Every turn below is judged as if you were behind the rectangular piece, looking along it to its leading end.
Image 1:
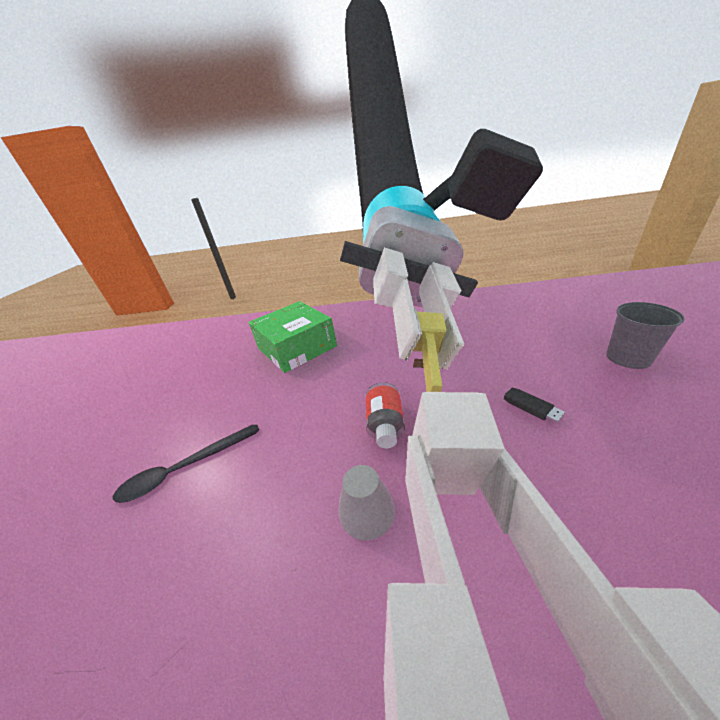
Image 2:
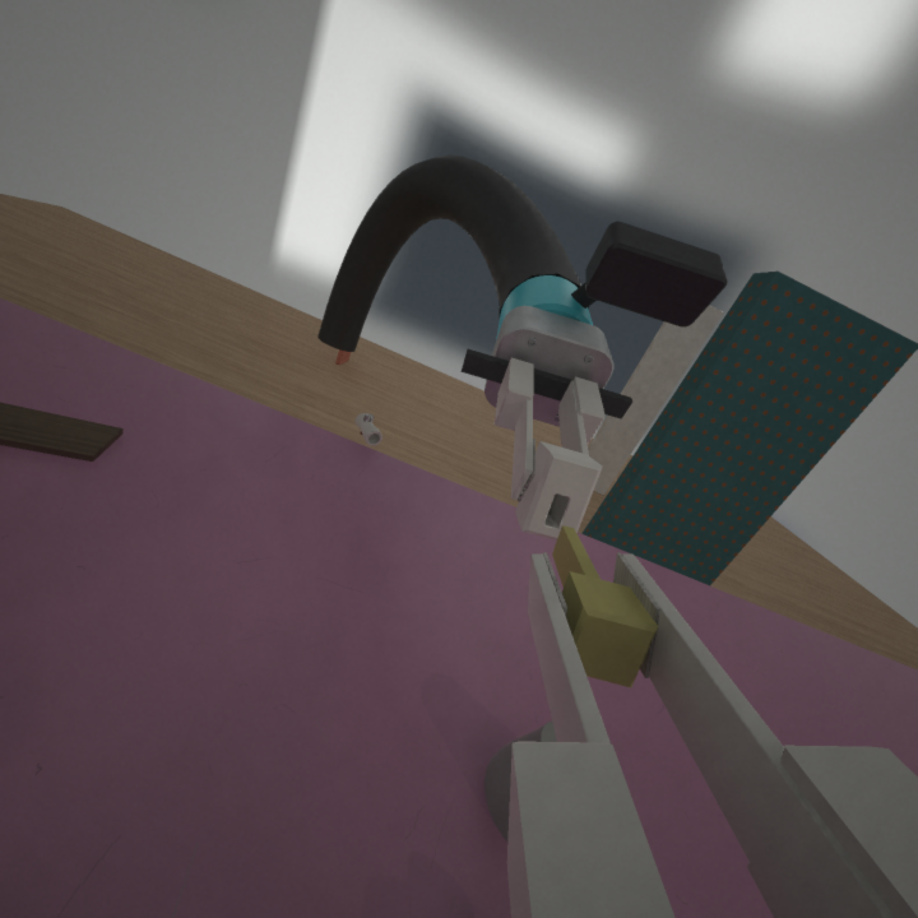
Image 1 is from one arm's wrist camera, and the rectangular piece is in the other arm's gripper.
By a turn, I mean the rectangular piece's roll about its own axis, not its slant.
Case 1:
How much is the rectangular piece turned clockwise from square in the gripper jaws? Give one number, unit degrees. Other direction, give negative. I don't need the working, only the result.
+14
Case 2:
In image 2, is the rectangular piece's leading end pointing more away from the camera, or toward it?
Away
